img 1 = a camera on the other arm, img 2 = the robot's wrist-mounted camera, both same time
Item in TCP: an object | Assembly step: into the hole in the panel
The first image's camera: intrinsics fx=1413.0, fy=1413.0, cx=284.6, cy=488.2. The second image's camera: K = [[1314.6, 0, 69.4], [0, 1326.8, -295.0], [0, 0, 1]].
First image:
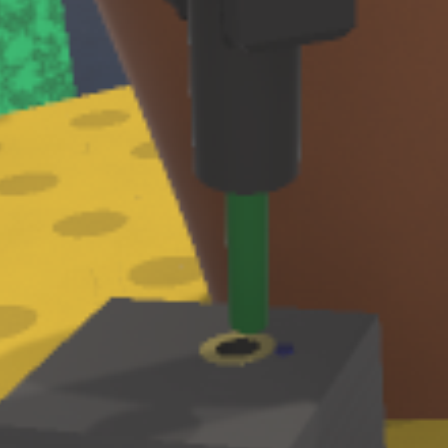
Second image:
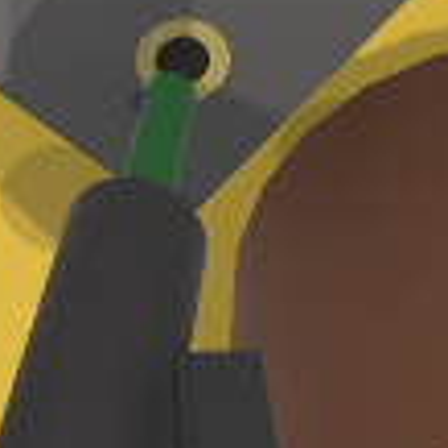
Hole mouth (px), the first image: [237, 347]
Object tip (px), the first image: [248, 327]
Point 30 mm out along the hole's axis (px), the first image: [205, 50]
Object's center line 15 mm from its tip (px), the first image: [247, 196]
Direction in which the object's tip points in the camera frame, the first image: [-0.01, 0.75, 0.66]
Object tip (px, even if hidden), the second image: [172, 89]
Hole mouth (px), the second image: [182, 60]
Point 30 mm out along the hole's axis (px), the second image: [222, 331]
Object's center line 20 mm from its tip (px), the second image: [130, 258]
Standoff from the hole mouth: 2.5 mm
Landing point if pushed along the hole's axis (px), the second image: [169, 72]
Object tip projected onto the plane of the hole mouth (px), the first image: [250, 349]
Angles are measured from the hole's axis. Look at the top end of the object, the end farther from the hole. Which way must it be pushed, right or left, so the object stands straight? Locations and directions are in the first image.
Left
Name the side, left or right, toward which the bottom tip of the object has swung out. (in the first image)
left
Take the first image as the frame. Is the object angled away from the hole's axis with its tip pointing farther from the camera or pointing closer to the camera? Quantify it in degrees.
12° farther
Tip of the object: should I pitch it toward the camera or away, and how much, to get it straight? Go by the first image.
Toward, 12°
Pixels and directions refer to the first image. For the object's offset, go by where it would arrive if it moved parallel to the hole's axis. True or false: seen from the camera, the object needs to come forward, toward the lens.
False
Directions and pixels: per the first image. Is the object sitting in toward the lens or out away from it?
in
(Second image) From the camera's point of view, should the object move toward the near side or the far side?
Toward the near side.
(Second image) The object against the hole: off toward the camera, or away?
away
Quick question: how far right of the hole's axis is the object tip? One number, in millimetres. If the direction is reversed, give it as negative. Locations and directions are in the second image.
-1.2
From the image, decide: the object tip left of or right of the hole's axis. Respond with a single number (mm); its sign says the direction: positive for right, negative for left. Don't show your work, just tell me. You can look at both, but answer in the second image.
-1.2
